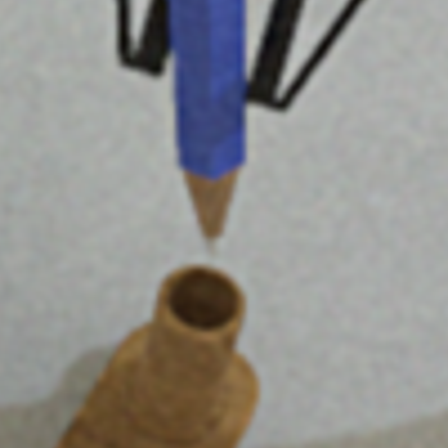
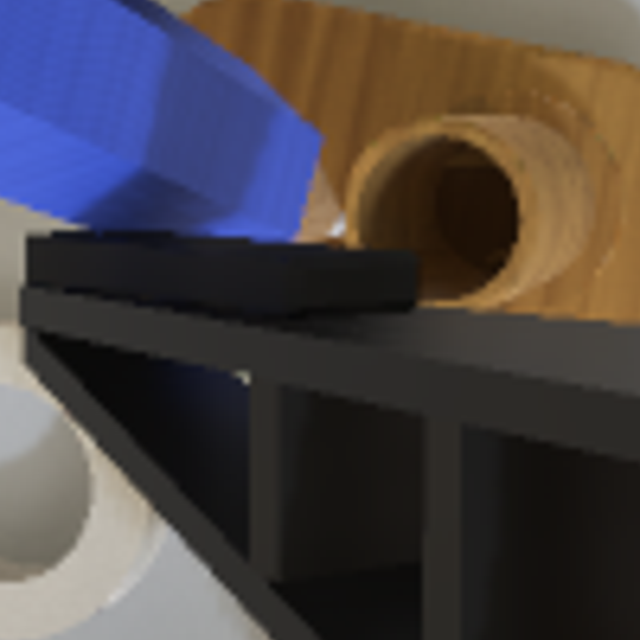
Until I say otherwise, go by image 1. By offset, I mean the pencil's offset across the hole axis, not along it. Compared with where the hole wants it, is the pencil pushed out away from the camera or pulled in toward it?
Pulled in
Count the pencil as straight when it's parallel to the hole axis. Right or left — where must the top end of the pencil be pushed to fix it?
It must be pushed to the right.
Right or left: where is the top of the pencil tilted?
left
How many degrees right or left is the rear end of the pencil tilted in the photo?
10° left.
